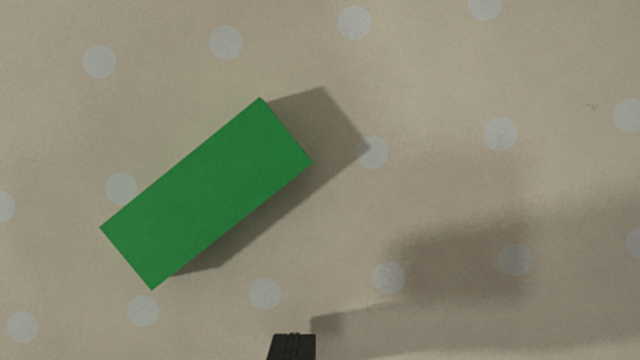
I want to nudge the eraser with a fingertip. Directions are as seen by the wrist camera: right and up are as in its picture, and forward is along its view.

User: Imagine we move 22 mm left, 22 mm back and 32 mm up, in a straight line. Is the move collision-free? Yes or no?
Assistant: Yes

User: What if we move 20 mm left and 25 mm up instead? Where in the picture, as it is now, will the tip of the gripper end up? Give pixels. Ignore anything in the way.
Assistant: (231, 275)
